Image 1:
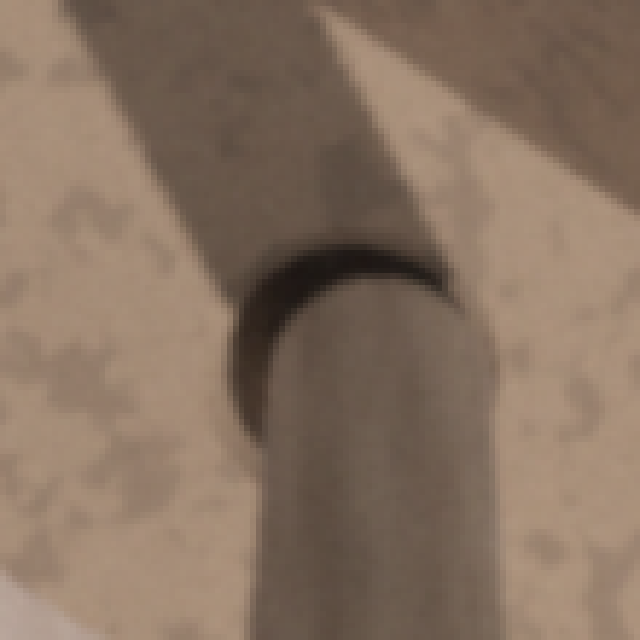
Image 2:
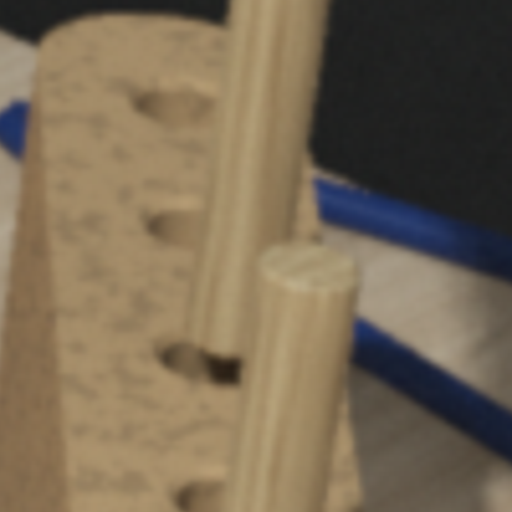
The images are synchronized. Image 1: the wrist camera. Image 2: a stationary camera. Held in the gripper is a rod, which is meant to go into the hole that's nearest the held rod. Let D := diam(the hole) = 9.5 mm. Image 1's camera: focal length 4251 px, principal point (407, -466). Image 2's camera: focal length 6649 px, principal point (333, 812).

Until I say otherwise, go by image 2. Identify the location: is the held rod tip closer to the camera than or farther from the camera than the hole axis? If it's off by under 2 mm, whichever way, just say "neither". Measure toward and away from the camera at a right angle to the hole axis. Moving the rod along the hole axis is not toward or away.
neither
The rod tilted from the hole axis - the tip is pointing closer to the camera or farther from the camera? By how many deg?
0°
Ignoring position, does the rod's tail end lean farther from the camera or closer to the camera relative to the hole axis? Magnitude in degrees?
0°
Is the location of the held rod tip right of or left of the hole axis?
right
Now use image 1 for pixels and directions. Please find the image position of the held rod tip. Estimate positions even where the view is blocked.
(379, 382)
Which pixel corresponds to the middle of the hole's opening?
(350, 372)
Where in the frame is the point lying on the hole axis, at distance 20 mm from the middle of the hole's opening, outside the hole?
(345, 570)
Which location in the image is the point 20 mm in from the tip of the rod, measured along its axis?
(378, 585)
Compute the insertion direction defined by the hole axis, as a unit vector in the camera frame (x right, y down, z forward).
[-0.01, -0.13, 0.99]
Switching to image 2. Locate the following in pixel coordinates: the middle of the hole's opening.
(216, 356)
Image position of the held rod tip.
(230, 339)
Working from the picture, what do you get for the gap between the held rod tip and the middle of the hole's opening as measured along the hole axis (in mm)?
2.1 mm
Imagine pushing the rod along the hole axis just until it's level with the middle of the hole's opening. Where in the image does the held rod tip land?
(226, 360)
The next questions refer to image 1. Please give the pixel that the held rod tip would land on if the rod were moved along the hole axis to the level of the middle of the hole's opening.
(379, 364)
